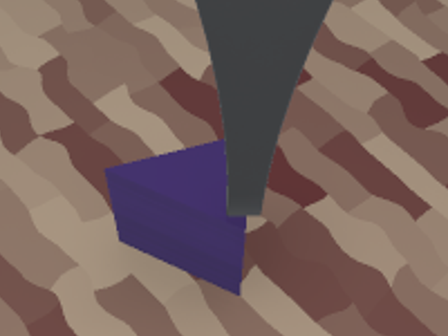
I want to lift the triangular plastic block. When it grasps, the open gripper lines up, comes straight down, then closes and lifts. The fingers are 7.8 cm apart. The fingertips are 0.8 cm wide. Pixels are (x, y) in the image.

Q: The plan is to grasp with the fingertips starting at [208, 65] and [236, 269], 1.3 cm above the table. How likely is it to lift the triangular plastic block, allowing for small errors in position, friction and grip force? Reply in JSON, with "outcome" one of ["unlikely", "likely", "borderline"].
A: {"outcome": "borderline"}
